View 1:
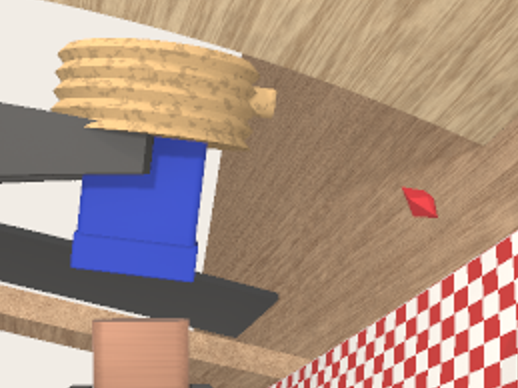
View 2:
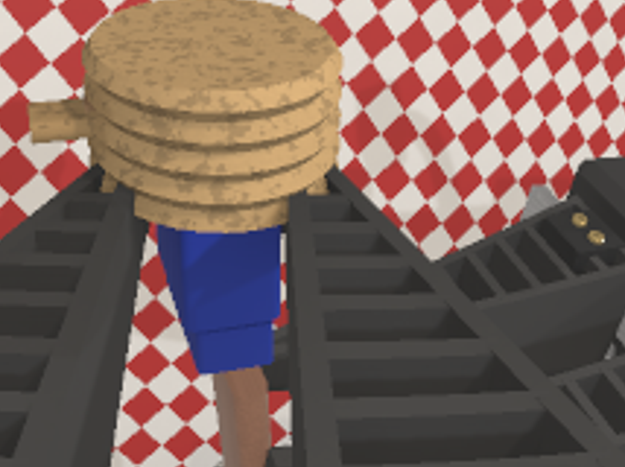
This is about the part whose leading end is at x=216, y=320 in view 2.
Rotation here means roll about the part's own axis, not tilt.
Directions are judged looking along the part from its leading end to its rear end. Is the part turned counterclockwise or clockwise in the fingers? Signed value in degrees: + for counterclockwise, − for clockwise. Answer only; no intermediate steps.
-15
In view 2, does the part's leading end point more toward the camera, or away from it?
Away
